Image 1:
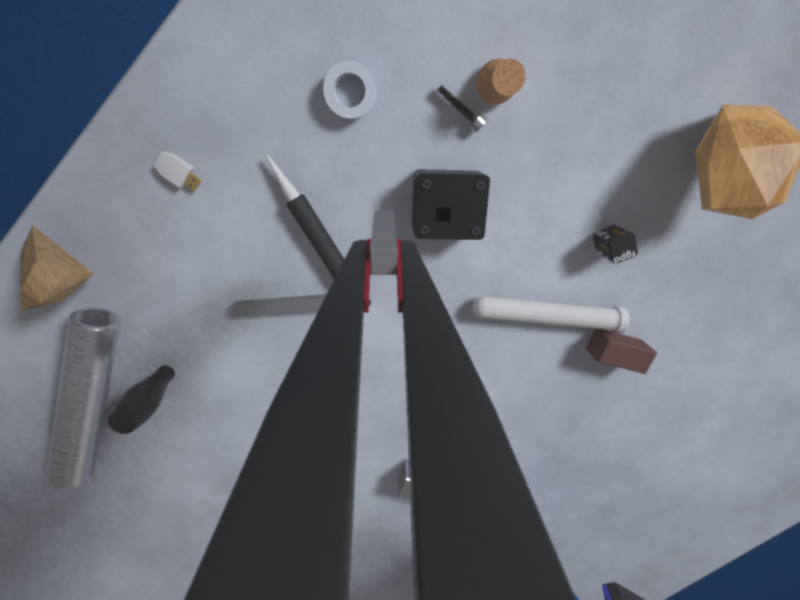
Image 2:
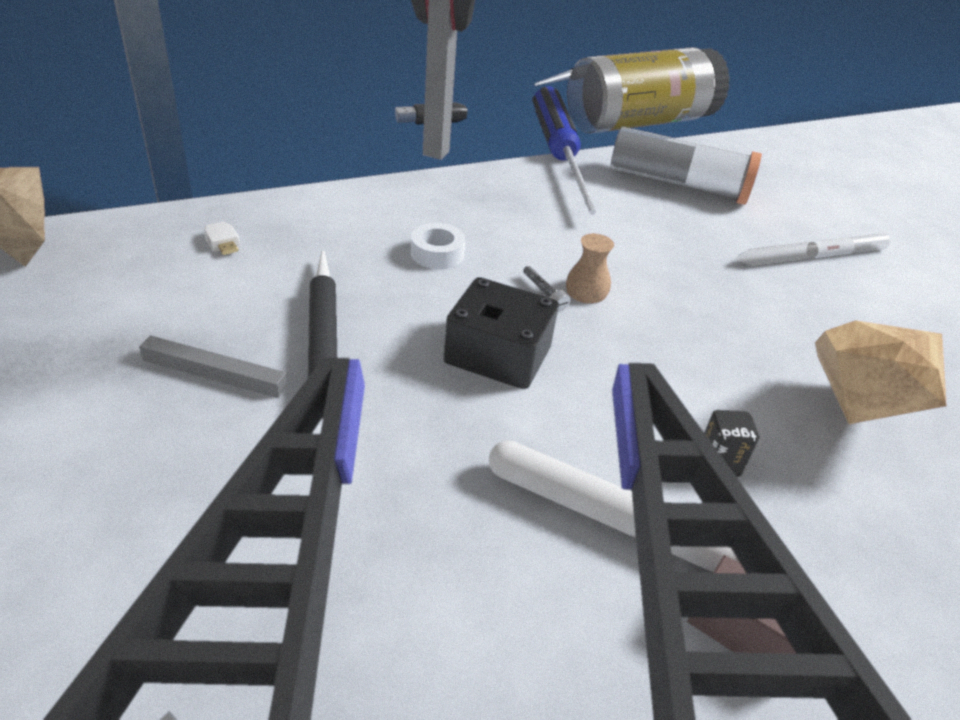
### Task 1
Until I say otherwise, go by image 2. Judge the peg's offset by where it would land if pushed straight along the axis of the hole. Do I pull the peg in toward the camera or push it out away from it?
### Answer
Pull it in toward the camera, 19.2 mm.
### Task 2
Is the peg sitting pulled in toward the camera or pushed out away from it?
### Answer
Pushed out away from the camera, 19.2 mm.
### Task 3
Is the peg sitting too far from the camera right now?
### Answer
Yes
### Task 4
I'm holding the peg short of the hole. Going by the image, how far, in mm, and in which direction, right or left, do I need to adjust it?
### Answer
27.4 mm, right
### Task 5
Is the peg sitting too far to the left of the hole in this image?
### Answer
Yes
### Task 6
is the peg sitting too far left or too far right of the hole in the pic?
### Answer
too far left
